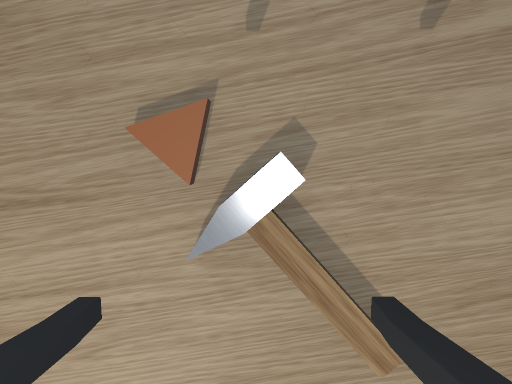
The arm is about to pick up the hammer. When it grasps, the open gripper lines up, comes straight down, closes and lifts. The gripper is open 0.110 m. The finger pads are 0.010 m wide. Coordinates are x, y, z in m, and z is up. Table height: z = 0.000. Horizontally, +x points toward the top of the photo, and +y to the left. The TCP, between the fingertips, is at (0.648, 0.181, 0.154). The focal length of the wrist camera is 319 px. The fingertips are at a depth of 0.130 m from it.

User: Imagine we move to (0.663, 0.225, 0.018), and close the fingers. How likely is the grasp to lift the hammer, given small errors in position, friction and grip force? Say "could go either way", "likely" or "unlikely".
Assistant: unlikely
